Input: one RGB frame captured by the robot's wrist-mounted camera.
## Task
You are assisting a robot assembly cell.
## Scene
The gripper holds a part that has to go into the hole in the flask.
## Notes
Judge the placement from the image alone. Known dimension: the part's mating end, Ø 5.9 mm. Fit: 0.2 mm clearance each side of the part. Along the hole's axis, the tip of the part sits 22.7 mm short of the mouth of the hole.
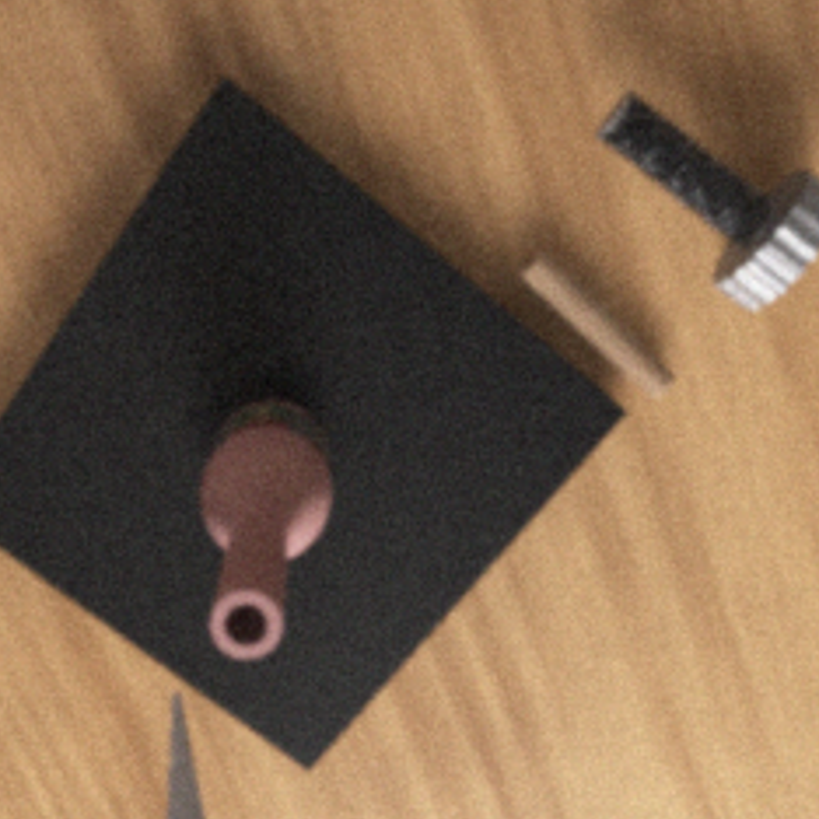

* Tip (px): (176, 696)
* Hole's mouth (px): (246, 625)
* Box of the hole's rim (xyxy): [224, 604, 268, 646]
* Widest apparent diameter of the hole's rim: 44 px
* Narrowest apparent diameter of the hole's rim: 42 px
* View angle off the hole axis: 19°
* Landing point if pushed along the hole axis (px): (191, 637)
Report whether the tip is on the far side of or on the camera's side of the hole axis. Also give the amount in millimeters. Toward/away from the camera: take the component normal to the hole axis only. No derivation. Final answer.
3.4 mm to the far side
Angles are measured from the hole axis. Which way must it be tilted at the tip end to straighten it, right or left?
right
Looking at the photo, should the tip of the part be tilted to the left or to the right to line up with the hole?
To the right.
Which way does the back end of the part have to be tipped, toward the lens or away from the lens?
Toward the lens
